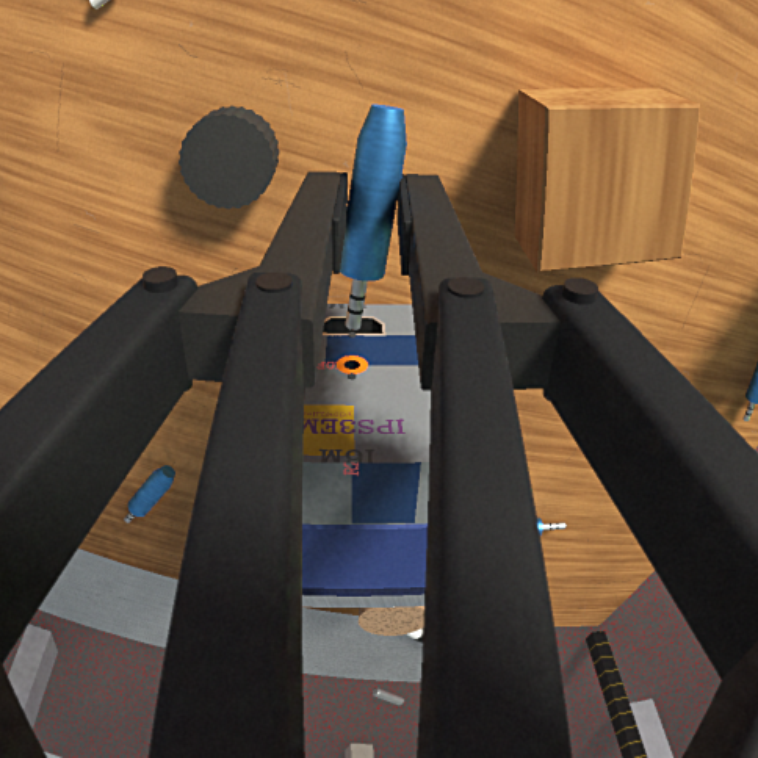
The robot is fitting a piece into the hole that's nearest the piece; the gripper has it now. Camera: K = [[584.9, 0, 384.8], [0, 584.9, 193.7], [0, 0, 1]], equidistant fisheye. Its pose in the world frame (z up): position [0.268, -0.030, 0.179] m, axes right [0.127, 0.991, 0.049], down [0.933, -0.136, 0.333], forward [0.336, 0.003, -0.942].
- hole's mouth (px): (352, 364)
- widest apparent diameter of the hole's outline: 16 px
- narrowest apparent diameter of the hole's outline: 10 px
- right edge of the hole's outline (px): (360, 364)
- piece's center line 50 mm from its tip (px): (387, 107)
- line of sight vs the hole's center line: 54 degrees
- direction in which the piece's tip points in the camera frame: [-0.16, 0.96, 0.24]
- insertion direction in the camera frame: [-0.03, 0.94, 0.33]
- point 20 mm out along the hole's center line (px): (352, 291)
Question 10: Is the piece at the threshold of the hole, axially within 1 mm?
no
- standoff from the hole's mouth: 10.5 mm
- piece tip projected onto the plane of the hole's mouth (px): (352, 364)
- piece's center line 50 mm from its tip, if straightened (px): (356, 107)
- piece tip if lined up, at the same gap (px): (352, 327)
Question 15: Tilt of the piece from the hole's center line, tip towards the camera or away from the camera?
towards
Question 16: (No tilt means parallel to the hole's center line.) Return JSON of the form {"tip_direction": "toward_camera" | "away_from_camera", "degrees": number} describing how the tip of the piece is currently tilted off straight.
{"tip_direction": "toward_camera", "degrees": 5}
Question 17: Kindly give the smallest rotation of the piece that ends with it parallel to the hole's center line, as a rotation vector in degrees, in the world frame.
[1, 5, 7]
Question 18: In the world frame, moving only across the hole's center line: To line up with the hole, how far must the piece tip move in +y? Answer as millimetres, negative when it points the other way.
0.0
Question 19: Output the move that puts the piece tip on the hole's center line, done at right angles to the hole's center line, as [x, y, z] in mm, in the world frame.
[0.0, 0.0, 0.1]
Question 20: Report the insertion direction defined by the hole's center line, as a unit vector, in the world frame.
[0.99, -0.16, 0.00]
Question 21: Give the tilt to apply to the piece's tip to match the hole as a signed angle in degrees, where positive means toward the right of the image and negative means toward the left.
+7°
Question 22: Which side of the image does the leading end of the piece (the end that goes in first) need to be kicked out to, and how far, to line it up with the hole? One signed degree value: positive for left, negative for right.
-7°
